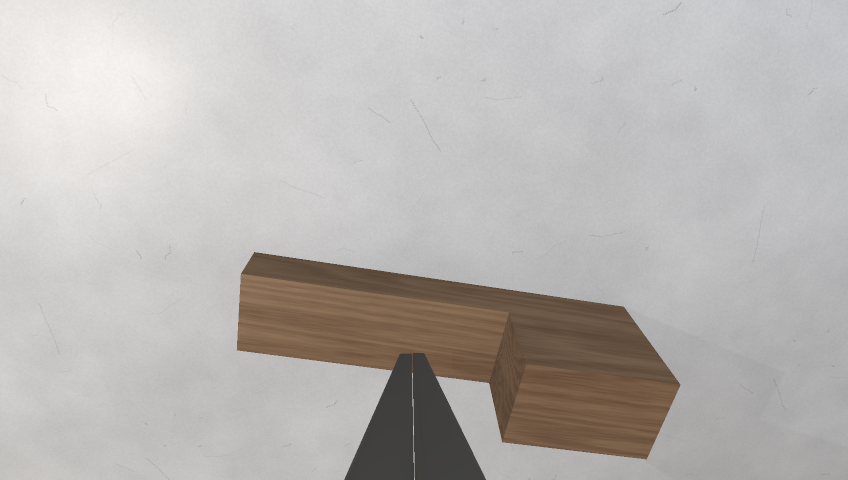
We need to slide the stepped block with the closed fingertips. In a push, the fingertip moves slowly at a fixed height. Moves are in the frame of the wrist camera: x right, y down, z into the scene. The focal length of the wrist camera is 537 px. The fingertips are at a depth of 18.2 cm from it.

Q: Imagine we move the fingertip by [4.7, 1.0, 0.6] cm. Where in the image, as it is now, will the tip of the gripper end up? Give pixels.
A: [546, 385]

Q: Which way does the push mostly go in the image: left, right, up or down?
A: right

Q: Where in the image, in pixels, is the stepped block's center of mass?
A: [487, 347]

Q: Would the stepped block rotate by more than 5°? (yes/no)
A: no
